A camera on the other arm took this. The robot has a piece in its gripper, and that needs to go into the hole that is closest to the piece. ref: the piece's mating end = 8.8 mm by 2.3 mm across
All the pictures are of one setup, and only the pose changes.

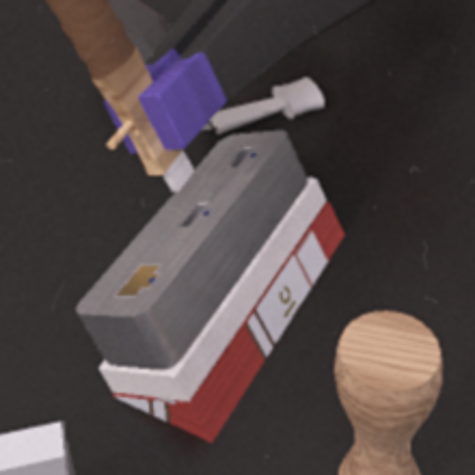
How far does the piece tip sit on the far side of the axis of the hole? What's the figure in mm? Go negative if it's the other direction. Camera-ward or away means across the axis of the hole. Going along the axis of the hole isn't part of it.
-1.6

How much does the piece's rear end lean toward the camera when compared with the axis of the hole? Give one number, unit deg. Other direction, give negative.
+3

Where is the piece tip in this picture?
(183, 181)

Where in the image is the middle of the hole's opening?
(193, 214)

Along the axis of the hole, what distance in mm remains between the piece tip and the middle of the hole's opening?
11.2 mm

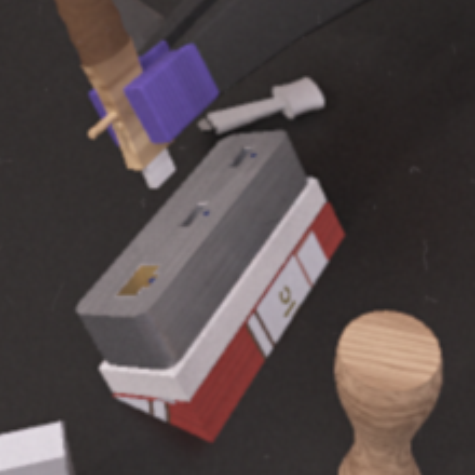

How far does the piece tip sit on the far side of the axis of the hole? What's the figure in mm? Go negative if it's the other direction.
-2.8

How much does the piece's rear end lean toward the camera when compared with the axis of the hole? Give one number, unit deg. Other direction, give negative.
+4

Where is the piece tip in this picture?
(162, 178)

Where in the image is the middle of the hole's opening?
(193, 214)

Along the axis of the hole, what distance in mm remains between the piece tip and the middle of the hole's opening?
15.3 mm
